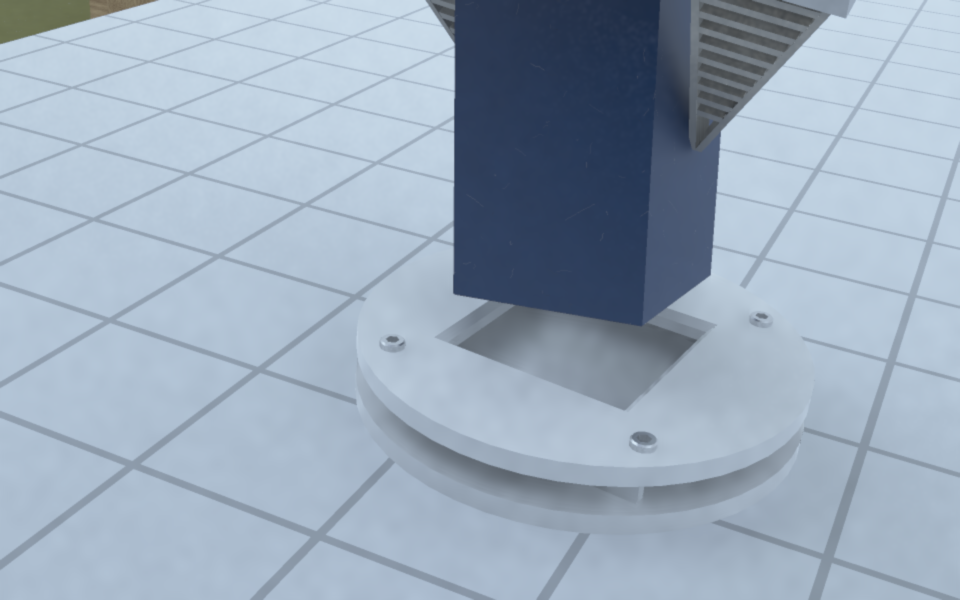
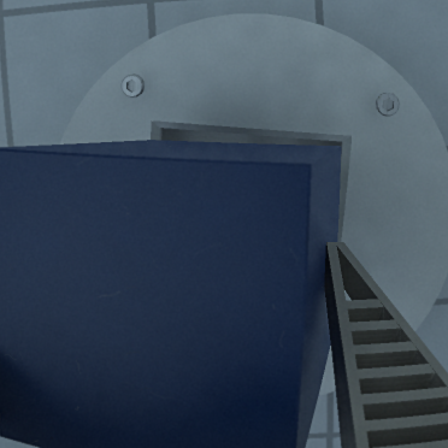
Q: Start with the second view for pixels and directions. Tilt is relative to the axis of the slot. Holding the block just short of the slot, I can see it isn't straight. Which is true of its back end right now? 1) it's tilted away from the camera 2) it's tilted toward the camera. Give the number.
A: 2
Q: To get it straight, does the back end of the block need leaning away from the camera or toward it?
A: Away from the camera
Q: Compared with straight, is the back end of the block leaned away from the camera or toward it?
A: Toward the camera
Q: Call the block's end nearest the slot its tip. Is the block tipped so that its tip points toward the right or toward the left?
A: Its tip points toward the right.
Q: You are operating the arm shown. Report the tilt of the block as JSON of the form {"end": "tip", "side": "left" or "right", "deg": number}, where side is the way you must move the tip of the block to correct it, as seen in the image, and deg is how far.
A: {"end": "tip", "side": "left", "deg": 10}
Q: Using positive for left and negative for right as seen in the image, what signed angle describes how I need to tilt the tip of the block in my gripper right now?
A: 10°
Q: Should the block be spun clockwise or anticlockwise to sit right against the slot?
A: clockwise
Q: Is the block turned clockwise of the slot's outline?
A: No.
